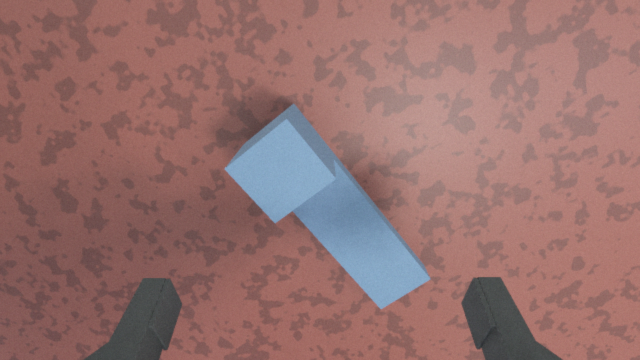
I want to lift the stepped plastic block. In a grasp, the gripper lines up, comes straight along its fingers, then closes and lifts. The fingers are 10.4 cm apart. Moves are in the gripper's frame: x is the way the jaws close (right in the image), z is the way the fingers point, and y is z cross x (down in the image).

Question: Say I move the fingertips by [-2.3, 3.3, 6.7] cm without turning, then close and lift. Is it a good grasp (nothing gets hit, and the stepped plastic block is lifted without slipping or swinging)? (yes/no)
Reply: no
